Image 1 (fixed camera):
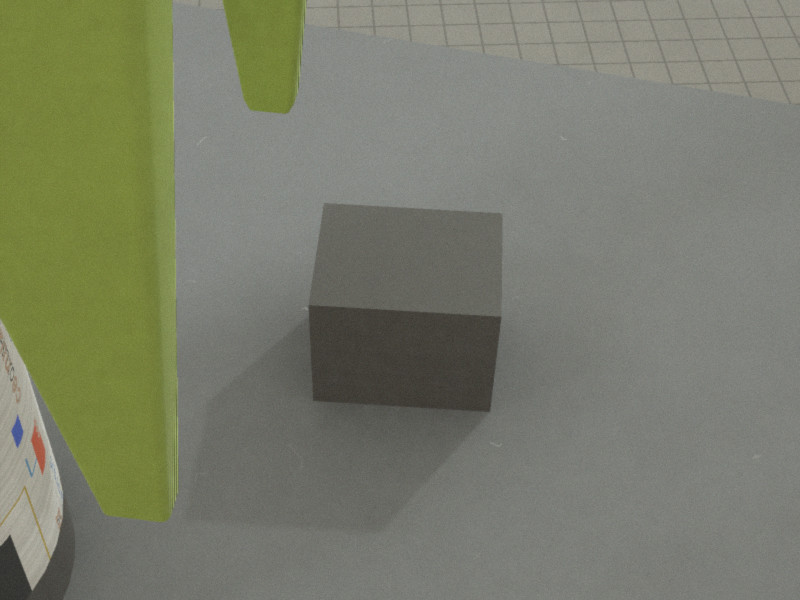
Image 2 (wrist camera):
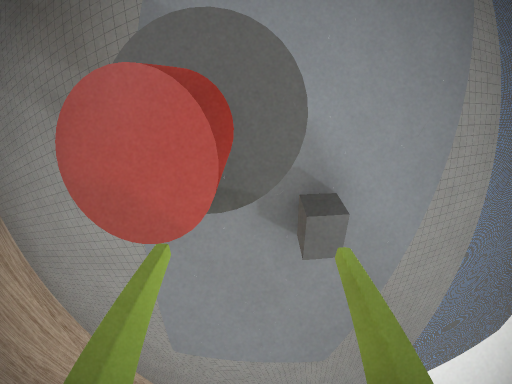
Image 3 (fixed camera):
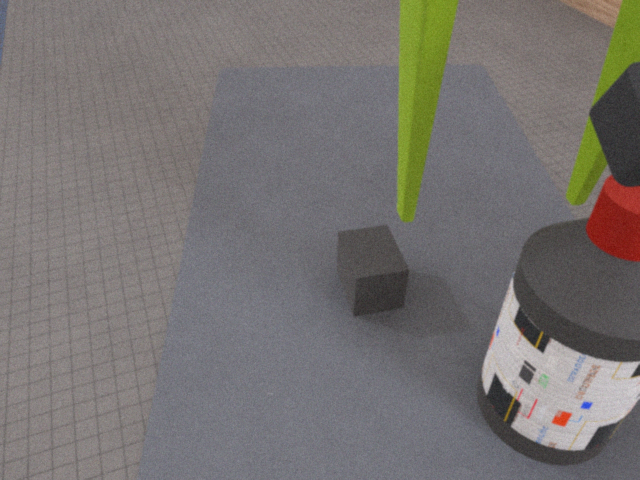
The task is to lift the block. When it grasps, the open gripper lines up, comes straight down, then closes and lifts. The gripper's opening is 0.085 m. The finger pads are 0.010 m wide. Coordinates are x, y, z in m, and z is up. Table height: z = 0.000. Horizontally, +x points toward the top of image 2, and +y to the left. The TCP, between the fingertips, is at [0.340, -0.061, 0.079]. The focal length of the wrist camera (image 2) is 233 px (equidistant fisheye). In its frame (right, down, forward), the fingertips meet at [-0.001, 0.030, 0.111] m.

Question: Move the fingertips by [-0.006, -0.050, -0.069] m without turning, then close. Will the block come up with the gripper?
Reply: Yes.

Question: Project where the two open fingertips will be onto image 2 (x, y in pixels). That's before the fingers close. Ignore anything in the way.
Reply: [263, 197] and [367, 199]
